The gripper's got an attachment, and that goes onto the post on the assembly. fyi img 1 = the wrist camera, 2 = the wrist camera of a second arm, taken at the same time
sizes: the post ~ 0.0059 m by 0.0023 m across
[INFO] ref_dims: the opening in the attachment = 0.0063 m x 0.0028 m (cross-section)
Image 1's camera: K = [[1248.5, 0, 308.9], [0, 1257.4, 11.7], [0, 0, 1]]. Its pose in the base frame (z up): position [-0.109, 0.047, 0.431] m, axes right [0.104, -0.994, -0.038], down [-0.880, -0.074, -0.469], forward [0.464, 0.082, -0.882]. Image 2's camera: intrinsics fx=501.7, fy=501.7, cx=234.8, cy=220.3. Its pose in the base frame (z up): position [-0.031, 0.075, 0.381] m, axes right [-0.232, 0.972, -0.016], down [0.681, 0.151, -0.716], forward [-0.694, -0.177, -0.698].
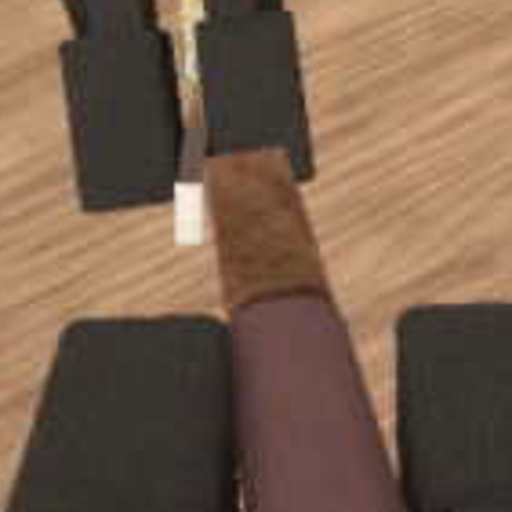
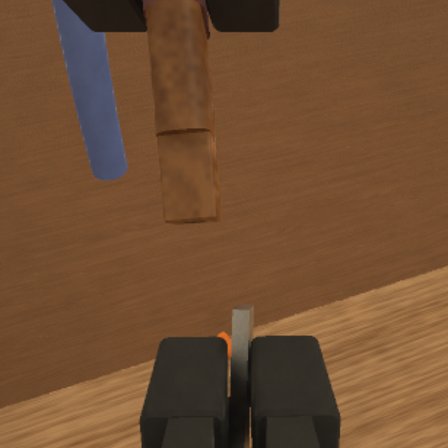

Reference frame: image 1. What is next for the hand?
Swing the attachment's rear end 7 deg left, pivoting on its leading end. Turn it 7 deg clockwise, as seen from its rear end. Move the attachment 5.3 mm left and 7.1 mm away from the camera. Then push it straight on.
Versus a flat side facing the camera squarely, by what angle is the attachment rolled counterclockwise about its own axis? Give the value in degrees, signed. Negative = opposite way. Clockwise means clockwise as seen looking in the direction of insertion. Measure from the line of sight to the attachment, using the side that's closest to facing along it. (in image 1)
-5
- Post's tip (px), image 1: (188, 214)
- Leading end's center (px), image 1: (251, 207)
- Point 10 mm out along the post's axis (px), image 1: (179, 268)
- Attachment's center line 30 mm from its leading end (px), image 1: (300, 434)
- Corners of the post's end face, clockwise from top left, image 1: (175, 184), (200, 185), (201, 243), (175, 243)
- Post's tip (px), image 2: (243, 306)
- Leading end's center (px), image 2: (195, 222)
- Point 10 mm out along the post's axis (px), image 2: (246, 236)
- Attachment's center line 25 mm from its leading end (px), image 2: (179, 35)
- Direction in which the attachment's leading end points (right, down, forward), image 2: [0.08, 1.00, -0.03]
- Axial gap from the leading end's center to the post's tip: 11.7 mm
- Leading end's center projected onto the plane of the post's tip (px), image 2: (191, 311)
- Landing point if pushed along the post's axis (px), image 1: (254, 149)
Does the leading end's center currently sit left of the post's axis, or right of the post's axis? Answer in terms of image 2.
Left
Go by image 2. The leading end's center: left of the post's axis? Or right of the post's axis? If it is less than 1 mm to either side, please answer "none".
Left
